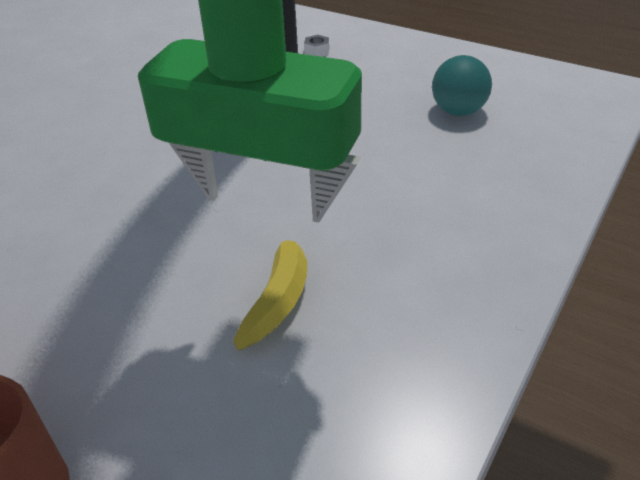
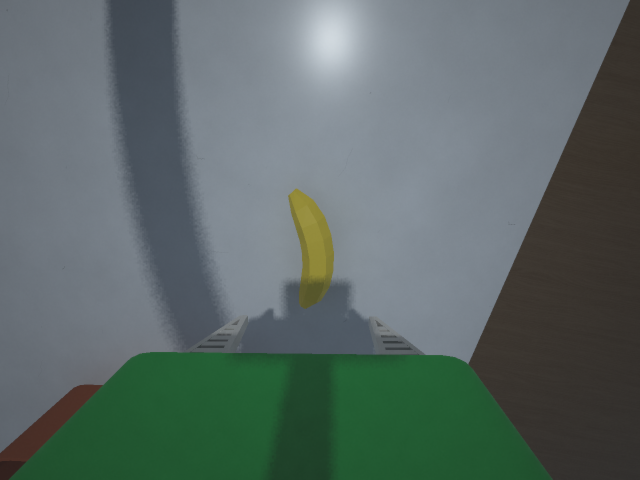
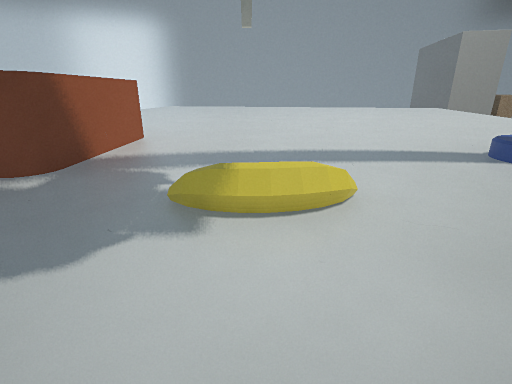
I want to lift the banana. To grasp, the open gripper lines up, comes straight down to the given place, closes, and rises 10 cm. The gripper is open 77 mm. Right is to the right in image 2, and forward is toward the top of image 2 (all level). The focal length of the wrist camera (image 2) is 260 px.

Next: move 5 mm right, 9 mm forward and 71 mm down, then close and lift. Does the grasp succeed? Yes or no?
No

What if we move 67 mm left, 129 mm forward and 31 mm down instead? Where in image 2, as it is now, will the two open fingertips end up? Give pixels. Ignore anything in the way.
(138, 107) and (261, 107)

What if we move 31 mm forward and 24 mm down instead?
(254, 261) and (365, 261)

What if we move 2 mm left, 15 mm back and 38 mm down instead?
(260, 308) and (357, 309)

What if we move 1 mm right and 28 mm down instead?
(260, 297) and (364, 298)

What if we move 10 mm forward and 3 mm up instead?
(245, 307) and (370, 308)

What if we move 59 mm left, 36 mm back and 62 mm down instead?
(205, 314) and (289, 315)

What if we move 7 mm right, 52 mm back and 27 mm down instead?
(271, 357) and (368, 358)
